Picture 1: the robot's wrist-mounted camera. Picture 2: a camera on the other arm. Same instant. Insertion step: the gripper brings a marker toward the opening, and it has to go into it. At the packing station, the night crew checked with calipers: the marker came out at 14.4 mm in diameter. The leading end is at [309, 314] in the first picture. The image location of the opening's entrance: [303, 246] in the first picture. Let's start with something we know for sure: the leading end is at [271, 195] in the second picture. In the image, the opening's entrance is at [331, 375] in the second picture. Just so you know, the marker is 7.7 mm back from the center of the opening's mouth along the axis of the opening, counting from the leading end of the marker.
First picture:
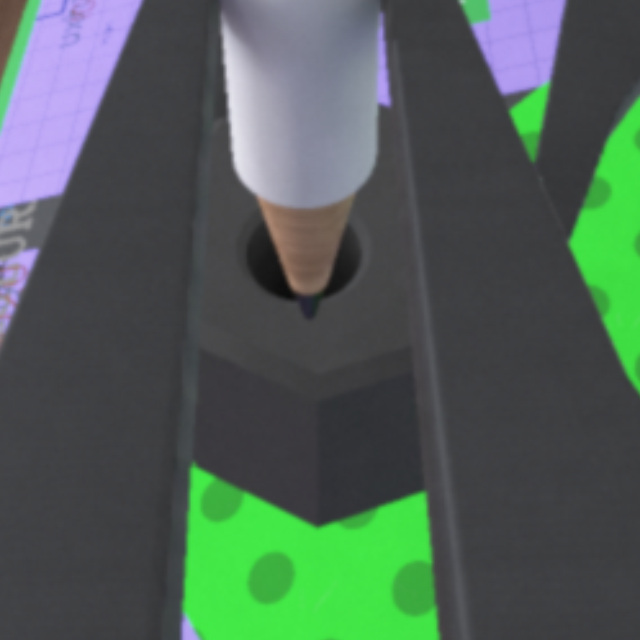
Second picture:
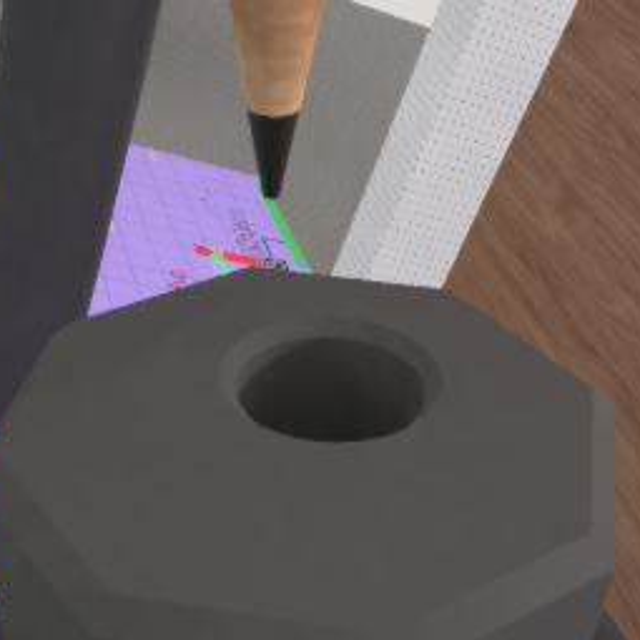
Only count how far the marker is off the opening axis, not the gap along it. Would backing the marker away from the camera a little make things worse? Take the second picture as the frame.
Yes
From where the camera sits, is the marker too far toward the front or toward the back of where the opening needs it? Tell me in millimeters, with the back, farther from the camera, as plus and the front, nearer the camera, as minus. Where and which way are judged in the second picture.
+14.4 mm
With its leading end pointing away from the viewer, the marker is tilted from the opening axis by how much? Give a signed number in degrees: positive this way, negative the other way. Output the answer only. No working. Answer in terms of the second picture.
-0.2
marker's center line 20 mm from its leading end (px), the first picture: [306, 206]
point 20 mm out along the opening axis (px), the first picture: [302, 145]
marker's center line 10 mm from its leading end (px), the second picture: [273, 66]
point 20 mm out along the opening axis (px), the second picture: [346, 116]
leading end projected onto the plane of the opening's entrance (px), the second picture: [270, 281]
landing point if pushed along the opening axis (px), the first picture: [310, 351]
